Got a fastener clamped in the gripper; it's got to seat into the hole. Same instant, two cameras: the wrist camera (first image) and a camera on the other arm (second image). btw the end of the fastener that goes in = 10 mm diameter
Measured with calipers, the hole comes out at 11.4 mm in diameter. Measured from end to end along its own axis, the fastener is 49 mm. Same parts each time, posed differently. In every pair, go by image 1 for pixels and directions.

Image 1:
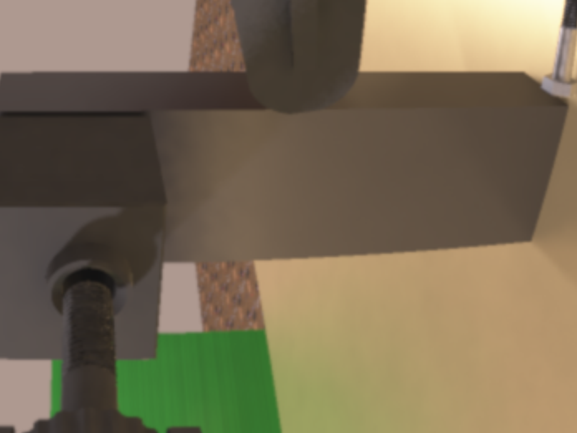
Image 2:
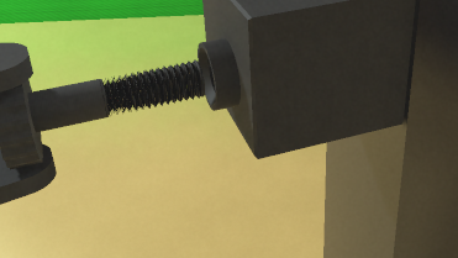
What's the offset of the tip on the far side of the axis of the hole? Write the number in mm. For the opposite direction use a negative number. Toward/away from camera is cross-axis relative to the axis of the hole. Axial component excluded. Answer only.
-0.4
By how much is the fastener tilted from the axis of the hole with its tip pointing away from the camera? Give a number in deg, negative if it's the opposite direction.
0
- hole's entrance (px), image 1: [89, 295]
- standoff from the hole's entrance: 1.8 mm

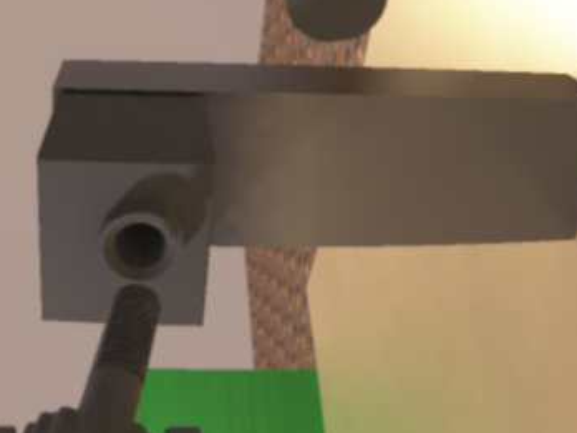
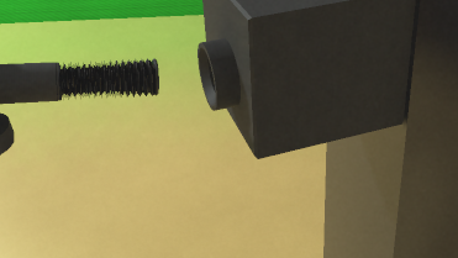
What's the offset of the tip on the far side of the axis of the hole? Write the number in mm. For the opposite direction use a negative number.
5.0
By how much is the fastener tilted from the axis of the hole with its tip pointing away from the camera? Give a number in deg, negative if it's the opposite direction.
-4
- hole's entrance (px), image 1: [139, 250]
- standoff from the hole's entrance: 12.1 mm
